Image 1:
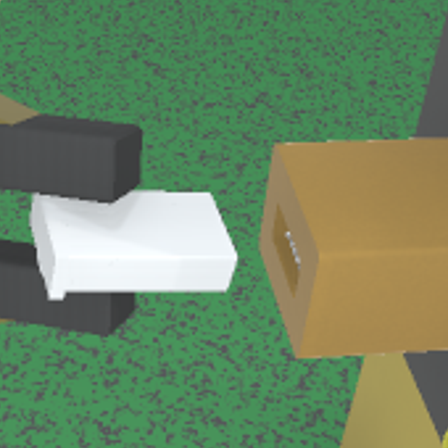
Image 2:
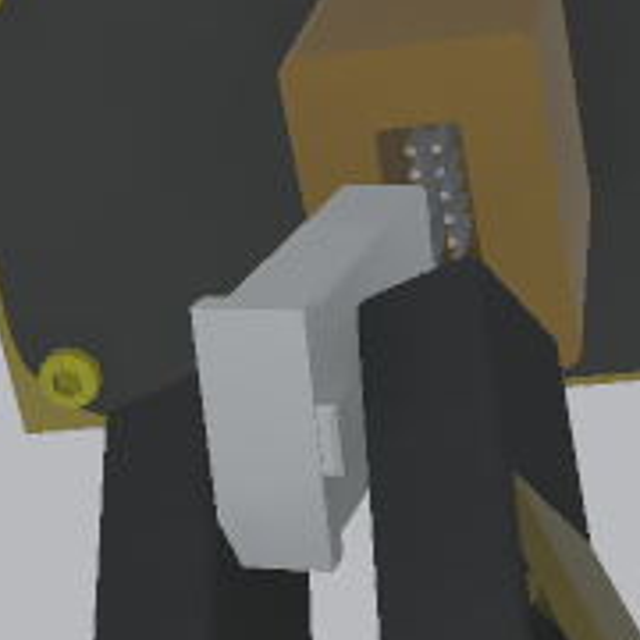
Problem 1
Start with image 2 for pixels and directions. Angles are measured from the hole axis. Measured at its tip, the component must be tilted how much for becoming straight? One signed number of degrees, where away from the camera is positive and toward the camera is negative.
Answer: -2°
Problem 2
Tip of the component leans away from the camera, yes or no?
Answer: Yes
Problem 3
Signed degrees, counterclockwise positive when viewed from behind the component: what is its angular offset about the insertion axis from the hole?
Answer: -3
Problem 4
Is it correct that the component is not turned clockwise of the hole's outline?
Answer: No
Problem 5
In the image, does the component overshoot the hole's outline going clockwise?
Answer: Yes.
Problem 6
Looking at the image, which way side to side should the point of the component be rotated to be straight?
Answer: Left
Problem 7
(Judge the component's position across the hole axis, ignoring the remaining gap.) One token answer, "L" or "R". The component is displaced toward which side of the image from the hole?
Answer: L
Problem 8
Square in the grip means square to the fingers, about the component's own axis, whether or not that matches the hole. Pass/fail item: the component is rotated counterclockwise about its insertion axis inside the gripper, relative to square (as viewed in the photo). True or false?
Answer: False
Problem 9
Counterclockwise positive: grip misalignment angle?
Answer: -23°
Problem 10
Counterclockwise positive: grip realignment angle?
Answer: +23°
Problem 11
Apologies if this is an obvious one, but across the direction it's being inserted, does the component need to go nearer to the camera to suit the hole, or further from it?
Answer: nearer
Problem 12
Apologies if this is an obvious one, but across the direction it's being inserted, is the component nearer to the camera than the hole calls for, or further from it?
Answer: further
